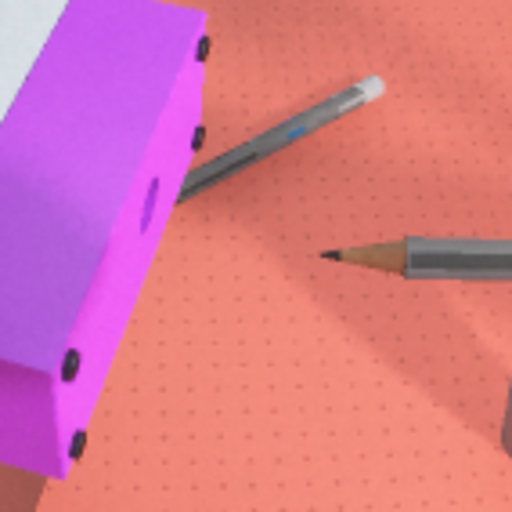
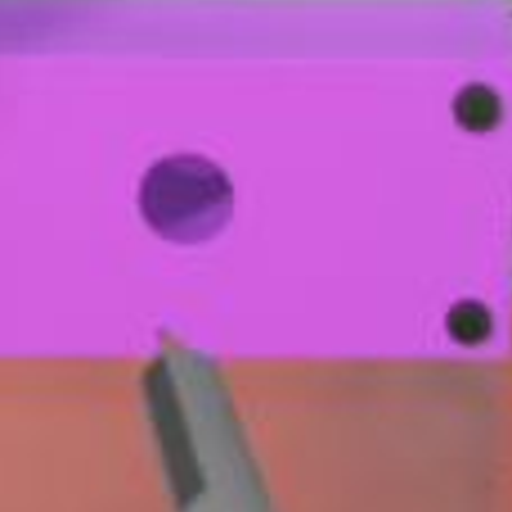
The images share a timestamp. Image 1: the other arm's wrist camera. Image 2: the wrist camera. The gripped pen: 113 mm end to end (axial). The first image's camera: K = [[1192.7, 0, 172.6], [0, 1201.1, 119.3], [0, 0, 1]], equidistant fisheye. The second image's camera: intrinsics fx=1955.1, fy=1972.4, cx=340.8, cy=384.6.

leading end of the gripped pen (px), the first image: (319, 254)
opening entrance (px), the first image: (149, 205)
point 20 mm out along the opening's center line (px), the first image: (245, 228)
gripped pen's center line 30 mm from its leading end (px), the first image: (469, 259)
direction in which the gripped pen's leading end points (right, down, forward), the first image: [-0.99, -0.04, 0.11]
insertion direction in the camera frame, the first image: [-0.96, -0.22, 0.18]
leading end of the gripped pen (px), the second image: (162, 331)
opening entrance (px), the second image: (186, 199)
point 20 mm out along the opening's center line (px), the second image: (173, 259)
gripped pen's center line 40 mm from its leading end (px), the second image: (210, 479)
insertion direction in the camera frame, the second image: [0.00, -0.42, 0.91]
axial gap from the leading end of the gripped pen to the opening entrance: 35.4 mm
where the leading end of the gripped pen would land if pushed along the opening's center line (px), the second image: (185, 216)
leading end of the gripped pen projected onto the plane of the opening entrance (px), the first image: (149, 213)
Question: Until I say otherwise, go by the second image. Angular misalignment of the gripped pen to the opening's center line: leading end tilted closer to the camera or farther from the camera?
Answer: farther
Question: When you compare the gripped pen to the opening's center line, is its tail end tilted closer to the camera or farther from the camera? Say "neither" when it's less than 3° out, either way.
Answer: closer
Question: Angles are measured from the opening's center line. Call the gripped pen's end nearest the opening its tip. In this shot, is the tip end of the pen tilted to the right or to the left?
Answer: It's tilted to the left.
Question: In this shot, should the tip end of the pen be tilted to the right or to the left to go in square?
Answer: It should be tilted to the right.
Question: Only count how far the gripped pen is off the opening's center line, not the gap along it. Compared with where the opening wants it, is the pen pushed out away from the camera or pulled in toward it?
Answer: Pushed out
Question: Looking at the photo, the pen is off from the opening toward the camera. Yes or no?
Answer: No
